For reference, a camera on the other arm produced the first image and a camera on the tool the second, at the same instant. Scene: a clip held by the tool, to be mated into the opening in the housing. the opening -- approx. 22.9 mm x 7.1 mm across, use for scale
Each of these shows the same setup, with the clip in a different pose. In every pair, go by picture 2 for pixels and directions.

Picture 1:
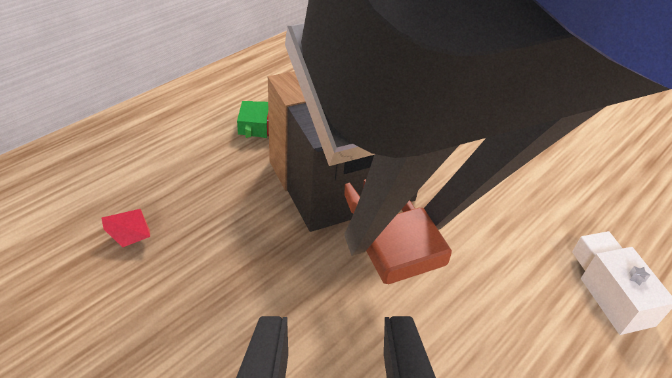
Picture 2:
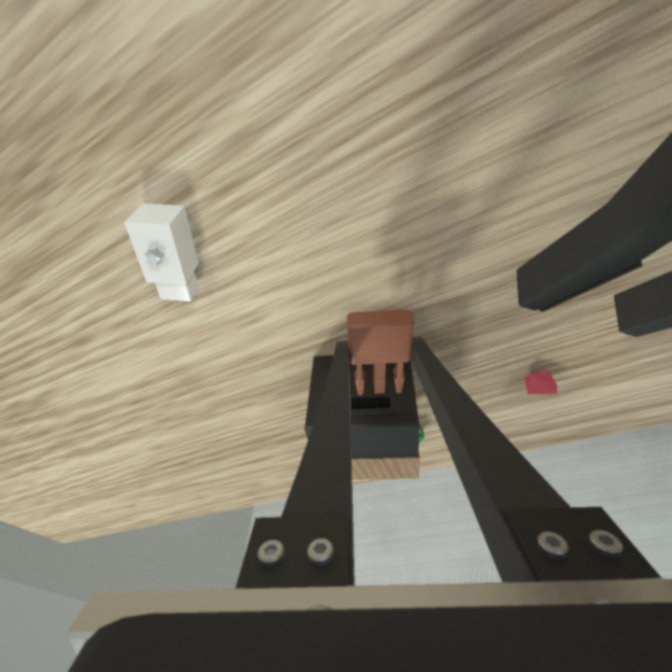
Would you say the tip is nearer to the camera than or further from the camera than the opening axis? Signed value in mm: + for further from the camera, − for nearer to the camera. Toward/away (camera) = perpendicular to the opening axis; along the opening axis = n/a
-0.9

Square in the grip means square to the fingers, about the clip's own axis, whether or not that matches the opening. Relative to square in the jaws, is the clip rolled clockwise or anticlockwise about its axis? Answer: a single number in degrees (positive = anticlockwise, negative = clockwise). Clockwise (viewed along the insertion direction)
0

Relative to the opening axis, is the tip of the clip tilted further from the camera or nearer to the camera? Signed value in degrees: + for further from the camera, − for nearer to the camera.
0

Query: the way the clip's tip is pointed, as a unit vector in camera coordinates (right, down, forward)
[0.07, 0.73, 0.68]

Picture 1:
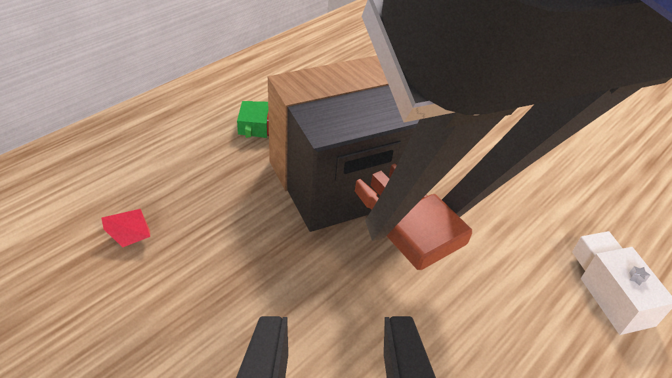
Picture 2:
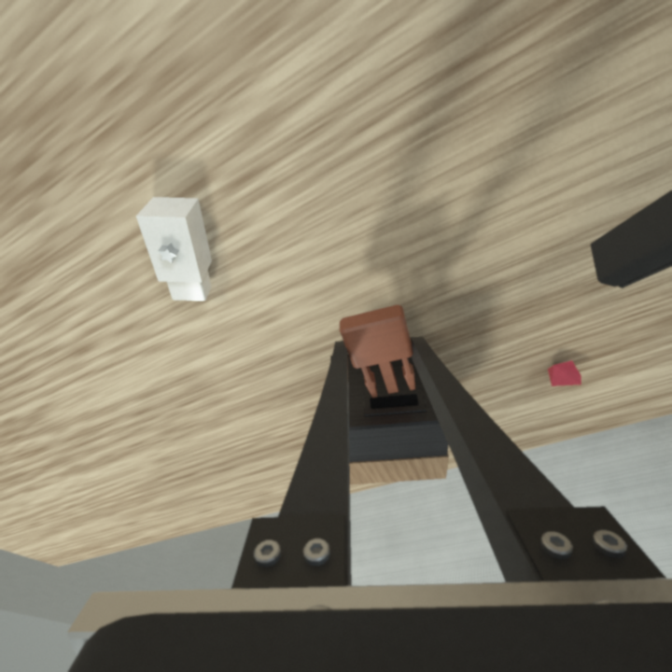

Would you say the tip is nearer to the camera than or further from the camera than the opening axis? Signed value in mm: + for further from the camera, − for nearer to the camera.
2.9

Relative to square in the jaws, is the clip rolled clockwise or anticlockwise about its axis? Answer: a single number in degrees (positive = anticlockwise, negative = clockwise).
0

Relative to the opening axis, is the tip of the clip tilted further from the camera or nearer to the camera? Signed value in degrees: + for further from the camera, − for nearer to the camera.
-1

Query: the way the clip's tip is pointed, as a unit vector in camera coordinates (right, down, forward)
[0.30, 0.72, 0.62]

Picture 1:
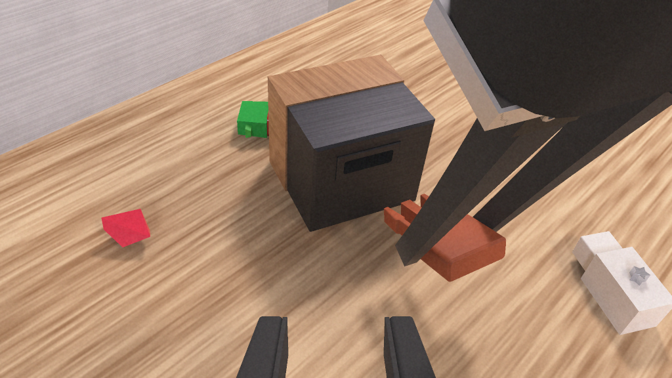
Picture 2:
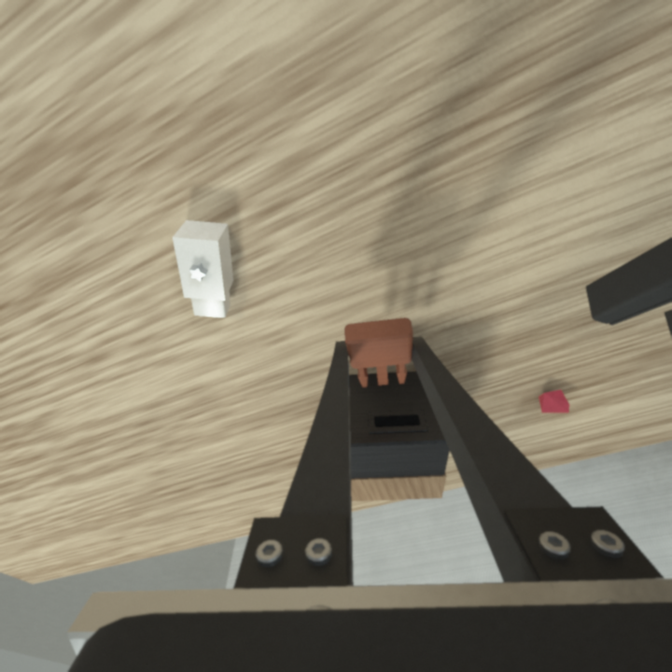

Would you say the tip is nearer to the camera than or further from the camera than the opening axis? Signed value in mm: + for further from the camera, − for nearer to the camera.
7.6

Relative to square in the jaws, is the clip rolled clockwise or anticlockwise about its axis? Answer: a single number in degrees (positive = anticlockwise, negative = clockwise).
1

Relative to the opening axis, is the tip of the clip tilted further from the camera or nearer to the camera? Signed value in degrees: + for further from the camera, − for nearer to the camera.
19

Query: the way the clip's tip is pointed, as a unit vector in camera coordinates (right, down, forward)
[0.15, 0.53, 0.84]
